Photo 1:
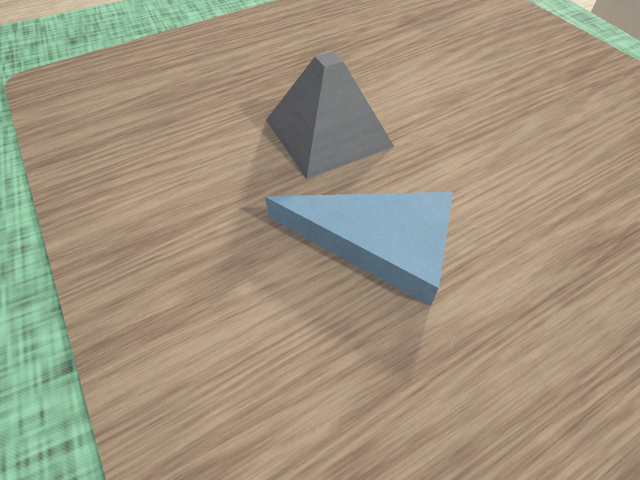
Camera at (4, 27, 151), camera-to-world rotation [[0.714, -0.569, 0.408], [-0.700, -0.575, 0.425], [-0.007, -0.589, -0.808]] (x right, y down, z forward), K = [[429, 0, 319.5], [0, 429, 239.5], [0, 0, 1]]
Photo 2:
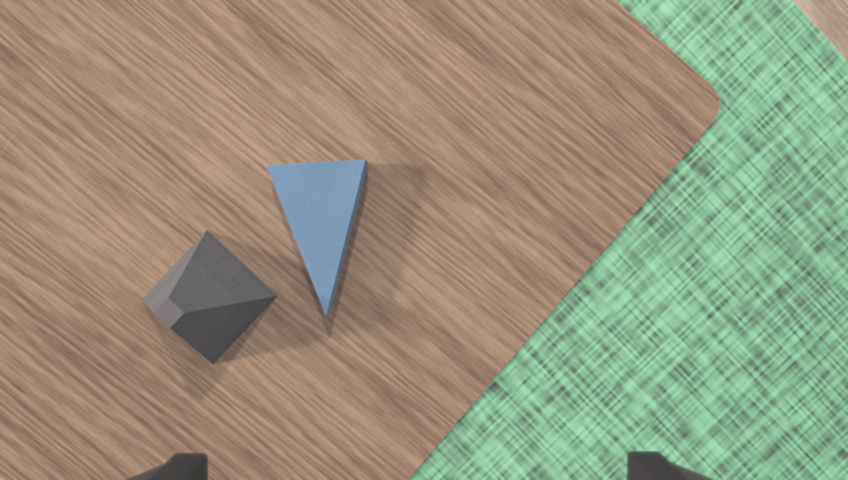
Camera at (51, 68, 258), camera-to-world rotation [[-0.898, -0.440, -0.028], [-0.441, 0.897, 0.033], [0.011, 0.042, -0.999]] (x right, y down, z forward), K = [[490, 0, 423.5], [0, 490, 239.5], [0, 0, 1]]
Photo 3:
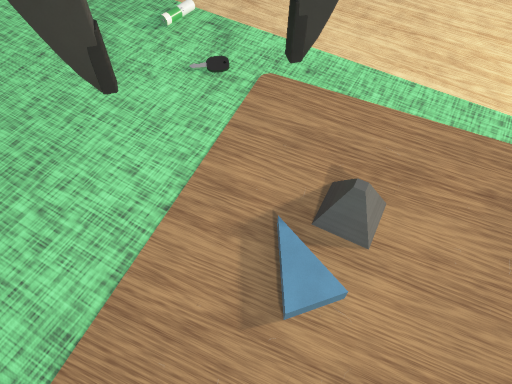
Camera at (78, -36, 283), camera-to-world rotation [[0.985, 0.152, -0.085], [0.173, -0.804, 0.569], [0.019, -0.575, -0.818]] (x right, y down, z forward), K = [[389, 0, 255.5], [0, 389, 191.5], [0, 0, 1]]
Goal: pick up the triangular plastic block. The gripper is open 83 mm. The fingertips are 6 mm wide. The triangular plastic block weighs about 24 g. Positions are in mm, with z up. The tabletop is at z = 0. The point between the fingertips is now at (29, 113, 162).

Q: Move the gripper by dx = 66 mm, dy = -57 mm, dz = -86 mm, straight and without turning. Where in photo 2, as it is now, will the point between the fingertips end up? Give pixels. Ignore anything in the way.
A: (325, 137)

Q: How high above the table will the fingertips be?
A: 77 mm

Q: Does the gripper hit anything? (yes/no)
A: no

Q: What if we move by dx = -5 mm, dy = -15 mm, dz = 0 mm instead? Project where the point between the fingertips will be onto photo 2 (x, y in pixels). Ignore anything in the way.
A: (471, 417)

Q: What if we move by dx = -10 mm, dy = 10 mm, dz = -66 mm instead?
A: (432, 409)

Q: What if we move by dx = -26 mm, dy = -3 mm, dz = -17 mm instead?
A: (524, 469)

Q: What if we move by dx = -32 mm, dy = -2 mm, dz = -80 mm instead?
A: (500, 391)
